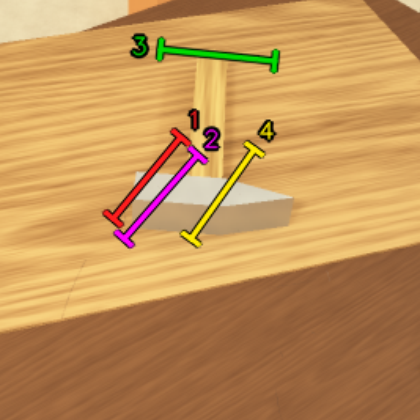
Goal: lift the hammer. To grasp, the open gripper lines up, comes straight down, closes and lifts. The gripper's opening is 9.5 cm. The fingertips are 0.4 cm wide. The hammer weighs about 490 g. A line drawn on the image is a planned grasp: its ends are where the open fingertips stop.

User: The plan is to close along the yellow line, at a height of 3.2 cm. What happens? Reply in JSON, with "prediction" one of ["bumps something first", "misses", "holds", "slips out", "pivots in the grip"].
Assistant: {"prediction": "misses"}
